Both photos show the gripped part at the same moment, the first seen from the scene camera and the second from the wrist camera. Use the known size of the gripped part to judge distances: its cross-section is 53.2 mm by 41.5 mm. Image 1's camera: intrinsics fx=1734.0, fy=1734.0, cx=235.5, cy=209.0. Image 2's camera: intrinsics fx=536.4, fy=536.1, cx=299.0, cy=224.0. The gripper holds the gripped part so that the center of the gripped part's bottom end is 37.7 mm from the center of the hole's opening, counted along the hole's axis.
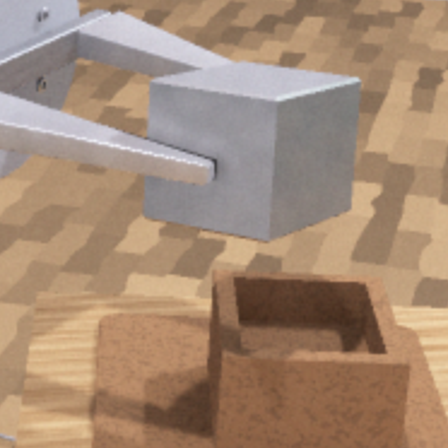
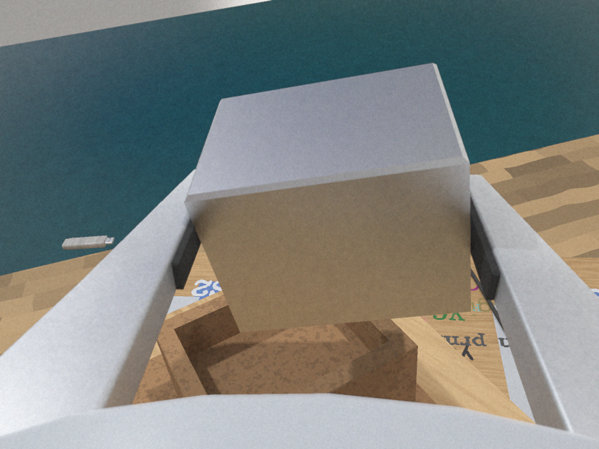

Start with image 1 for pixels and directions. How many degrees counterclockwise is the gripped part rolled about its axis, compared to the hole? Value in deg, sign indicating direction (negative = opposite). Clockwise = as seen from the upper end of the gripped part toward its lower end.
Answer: -33
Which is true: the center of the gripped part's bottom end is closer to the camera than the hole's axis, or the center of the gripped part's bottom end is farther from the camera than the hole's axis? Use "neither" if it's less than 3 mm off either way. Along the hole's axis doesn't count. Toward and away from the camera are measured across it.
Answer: Closer
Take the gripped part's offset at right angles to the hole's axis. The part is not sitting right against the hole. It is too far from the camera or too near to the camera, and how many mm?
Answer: Too near to the camera, by 17.7 mm.
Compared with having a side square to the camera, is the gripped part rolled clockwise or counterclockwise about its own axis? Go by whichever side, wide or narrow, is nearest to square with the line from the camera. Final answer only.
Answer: Clockwise
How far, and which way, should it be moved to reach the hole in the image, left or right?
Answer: 19.9 mm right
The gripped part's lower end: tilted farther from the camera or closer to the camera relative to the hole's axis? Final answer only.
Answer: Closer
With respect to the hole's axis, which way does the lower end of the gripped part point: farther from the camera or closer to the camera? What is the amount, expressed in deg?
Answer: Closer, 7 degrees
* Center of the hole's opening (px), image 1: [306, 313]
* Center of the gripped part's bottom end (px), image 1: [249, 216]
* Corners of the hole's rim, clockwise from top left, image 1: [233, 277], [365, 282], [387, 354], [242, 348]
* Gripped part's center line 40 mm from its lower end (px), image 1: [258, 83]
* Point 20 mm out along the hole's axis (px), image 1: [312, 254]
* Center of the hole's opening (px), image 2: [277, 334]
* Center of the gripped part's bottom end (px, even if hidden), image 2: [350, 262]
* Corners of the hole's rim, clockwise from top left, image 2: [173, 329], [316, 265], [389, 340], [224, 428]
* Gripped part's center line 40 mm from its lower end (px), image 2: [323, 129]
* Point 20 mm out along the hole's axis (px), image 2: [269, 289]
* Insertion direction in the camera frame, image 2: [0.10, 0.80, 0.59]
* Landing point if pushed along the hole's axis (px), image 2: [355, 357]
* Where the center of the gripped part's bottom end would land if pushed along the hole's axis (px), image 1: [240, 331]
